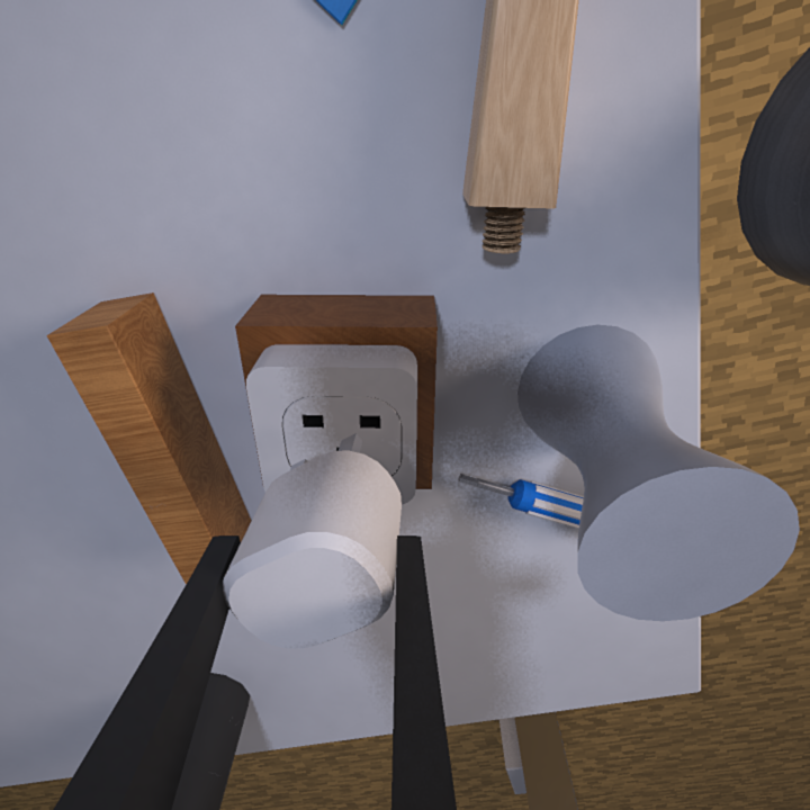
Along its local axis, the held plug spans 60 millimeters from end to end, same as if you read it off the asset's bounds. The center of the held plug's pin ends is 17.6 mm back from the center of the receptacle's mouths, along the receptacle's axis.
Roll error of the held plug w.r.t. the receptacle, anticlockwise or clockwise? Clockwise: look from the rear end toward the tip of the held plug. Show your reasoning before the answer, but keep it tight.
Across its tip, its midline runs from [323, 448] to [358, 494]
Matched to the receptacle, that would run from [339, 445] to [343, 497]
So it's rolled about 31° anticlockwise
=> Anticlockwise

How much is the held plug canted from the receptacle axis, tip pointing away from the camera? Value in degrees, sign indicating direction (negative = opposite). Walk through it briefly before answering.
If it were straight, the held plug would be seen about 38° from end-on
It's seen about 36° from end-on
Its rear end leans 38 - 36 = 2° nearer to the camera, so its tip points further from the camera
=> 2

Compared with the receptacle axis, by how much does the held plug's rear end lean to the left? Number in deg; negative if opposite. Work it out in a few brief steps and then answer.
Tip at [341, 472]
50 mm back along its center line: [312, 573]
If it were straight, that would be at [319, 581]
The difference has a component of 8.0 px to the left
At about 3.58 px/mm, that's 8.0 / 3.58 = 2.2 mm
Its rear end leans asin(2.2 / 50) = 3° that way, so its tip points to the right
=> 3
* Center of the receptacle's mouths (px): [343, 442]
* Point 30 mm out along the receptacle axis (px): [332, 491]
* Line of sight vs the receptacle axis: 35°
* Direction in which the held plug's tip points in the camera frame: [0.05, -0.45, 0.89]
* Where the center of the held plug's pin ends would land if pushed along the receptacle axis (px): [347, 445]
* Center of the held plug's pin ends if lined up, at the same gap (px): [337, 469]
